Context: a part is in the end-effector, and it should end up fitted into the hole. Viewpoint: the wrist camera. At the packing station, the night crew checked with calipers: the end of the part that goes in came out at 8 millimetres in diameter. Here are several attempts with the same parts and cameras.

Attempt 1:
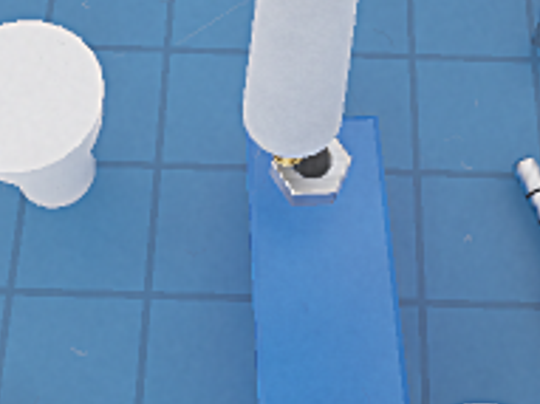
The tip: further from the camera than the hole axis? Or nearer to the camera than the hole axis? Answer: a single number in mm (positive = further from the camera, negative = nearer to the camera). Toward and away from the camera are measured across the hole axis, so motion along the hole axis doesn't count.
1.6
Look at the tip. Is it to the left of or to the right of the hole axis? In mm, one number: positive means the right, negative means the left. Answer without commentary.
-5.7
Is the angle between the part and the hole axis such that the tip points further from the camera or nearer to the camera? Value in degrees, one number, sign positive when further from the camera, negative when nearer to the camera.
0
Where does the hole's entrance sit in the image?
(311, 159)

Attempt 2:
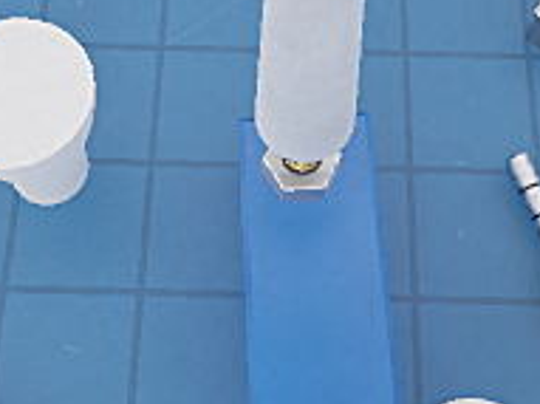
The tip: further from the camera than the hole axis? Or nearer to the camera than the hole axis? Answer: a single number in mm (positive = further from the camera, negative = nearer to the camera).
0.0
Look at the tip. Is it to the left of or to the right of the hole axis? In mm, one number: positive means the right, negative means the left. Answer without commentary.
0.0
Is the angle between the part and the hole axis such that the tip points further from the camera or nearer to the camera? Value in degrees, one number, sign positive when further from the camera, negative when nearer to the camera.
0
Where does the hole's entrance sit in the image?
(302, 155)

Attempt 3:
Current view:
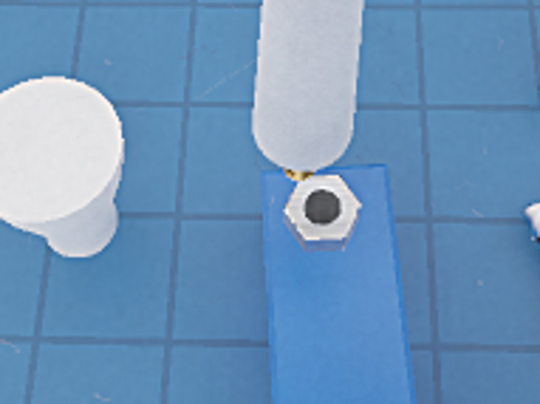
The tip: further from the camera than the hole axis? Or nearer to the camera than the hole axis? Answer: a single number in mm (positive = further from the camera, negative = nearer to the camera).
3.9
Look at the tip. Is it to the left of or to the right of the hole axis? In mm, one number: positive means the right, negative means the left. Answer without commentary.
-5.6
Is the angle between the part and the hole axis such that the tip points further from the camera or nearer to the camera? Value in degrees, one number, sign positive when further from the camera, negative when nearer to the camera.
2
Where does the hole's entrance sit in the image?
(322, 206)

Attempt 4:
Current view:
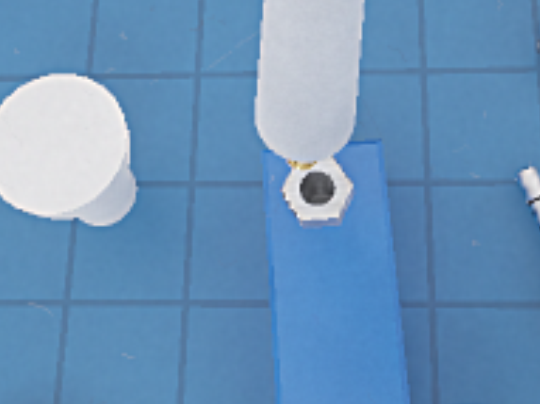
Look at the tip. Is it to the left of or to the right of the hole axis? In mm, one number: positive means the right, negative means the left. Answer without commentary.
-1.5
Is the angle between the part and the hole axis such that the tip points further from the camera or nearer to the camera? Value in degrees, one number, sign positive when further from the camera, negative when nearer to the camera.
-3
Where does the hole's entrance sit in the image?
(316, 187)

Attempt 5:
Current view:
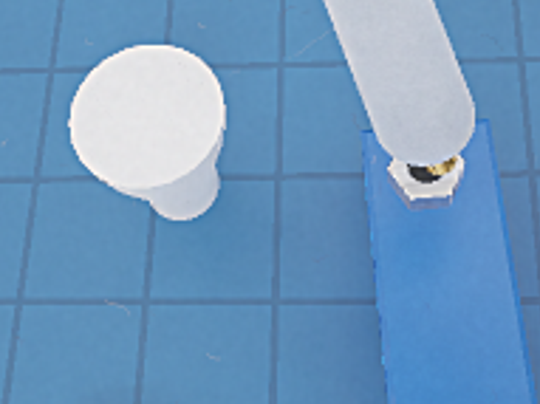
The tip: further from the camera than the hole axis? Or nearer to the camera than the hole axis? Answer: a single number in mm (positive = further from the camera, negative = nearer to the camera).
-3.3
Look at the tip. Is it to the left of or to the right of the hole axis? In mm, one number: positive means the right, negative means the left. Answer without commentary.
3.1
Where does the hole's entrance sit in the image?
(426, 164)

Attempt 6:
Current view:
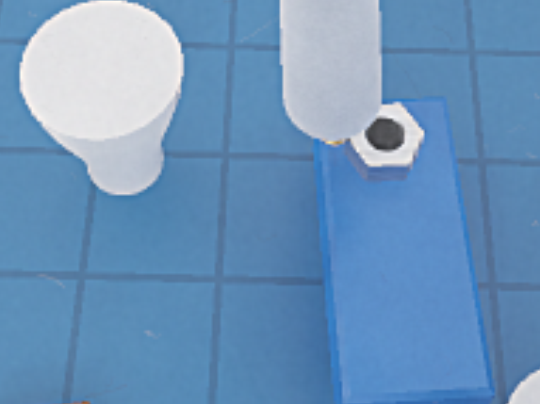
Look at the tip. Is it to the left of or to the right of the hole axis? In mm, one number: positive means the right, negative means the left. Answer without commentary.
-12.0
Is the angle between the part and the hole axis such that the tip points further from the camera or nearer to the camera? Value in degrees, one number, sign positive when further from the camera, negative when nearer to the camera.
9
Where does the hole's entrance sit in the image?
(385, 133)

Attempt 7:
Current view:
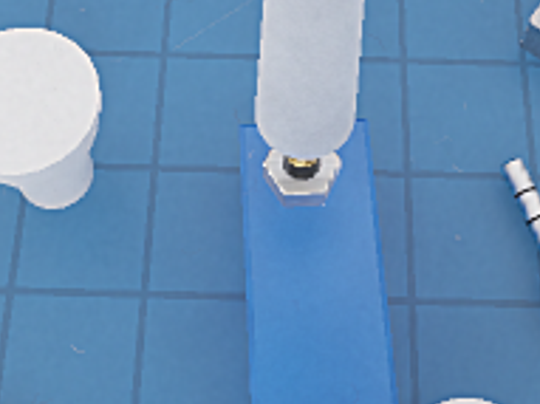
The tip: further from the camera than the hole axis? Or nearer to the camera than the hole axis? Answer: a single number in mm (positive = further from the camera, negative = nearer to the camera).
-0.3
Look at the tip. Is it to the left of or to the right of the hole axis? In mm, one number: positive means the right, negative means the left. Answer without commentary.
-0.1
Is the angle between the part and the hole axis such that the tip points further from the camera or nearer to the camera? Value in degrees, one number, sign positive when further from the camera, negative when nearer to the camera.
0
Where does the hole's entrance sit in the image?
(302, 161)

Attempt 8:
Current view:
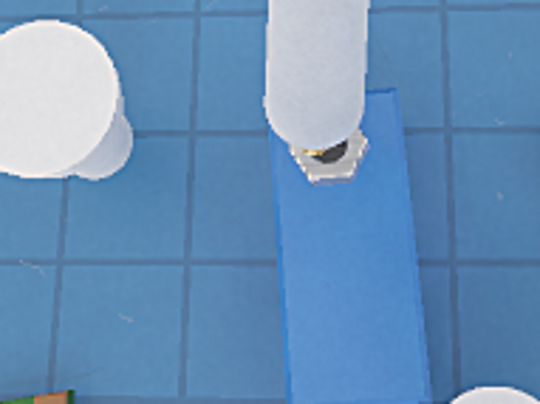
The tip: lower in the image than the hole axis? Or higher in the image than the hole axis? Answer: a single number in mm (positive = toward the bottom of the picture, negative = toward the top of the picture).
-0.6
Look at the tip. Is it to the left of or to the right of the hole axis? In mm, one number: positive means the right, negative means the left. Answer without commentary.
-3.3
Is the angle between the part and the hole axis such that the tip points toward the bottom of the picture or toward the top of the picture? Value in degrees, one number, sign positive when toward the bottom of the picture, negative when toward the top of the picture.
8
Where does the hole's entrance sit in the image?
(327, 142)
